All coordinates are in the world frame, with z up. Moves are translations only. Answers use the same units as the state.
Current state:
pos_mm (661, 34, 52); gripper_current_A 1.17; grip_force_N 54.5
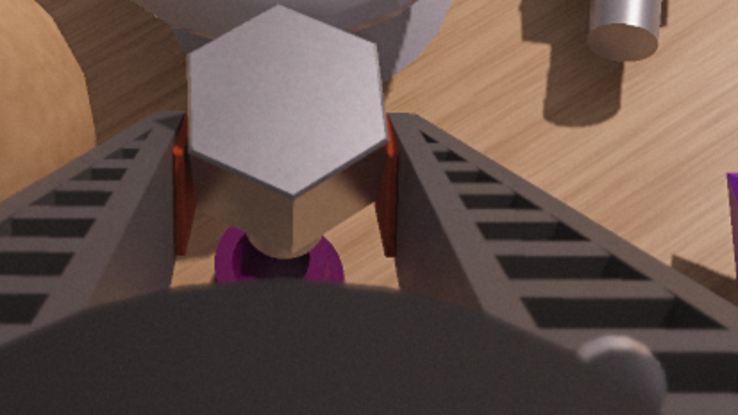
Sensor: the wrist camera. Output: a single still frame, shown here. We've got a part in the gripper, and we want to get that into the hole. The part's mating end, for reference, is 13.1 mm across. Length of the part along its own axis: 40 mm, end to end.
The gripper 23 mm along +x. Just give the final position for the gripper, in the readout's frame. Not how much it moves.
(684, 34, 52)
